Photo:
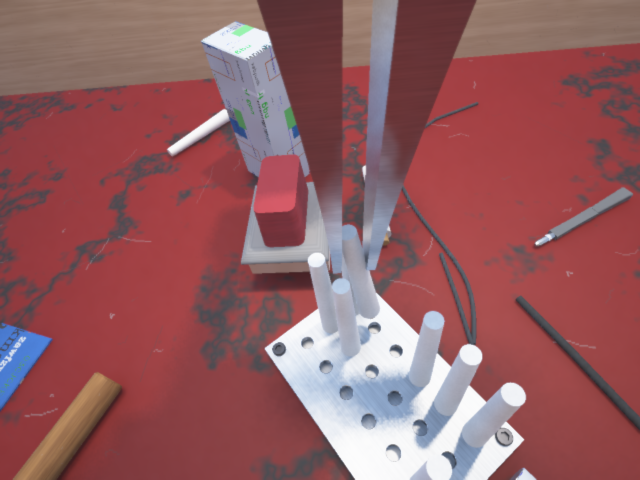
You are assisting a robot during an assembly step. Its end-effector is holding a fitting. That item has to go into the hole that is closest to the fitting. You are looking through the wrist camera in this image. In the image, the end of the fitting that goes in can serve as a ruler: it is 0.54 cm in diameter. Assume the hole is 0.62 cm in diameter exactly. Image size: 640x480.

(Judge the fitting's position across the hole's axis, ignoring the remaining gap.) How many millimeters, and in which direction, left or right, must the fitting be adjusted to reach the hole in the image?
1.5 mm, right
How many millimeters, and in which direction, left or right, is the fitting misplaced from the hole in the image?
1.5 mm, left
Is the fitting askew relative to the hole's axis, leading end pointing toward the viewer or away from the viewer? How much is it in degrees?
away, 1 degree
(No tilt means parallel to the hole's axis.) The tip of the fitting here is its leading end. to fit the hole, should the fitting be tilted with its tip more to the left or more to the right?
left
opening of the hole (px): (374, 327)
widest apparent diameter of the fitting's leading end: 11 px
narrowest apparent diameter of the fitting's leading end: 10 px
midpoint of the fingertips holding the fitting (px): (352, 262)
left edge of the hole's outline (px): (368, 327)
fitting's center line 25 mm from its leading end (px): (363, 288)
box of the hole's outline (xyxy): [368, 322, 380, 333]
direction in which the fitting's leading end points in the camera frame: [0.23, 0.58, 0.78]
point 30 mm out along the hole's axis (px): (373, 299)
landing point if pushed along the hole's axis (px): (371, 327)
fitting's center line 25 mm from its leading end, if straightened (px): (369, 287)
